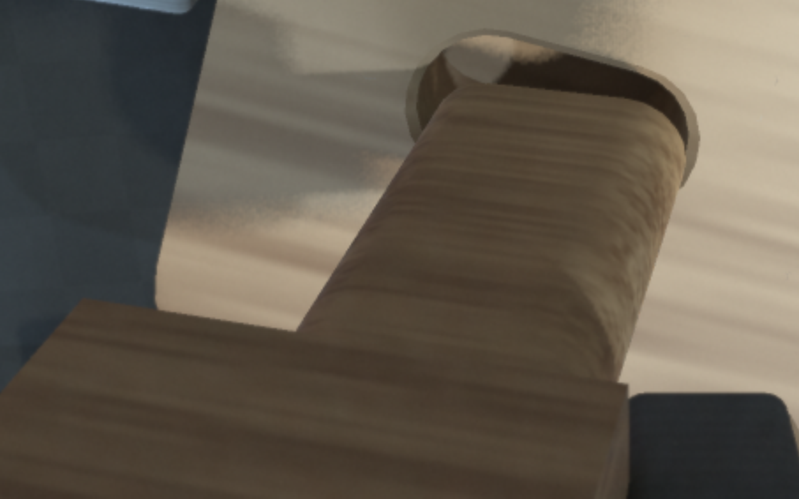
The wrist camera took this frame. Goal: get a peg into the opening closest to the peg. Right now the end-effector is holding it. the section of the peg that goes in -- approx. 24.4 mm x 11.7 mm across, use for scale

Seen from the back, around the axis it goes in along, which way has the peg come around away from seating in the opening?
Counterclockwise
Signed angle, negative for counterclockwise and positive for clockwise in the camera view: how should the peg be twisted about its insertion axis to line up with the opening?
15.7°
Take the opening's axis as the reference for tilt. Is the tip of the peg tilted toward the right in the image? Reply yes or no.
yes
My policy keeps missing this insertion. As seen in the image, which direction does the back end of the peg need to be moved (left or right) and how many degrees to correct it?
Right, 14.4 degrees
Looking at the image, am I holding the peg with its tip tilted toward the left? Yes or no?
No
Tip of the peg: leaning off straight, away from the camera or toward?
Toward
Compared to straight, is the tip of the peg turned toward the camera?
Yes
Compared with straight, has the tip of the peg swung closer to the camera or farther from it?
closer
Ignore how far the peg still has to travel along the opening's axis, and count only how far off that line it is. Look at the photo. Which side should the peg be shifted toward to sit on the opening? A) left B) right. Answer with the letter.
A
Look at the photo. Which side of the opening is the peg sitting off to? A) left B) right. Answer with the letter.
B
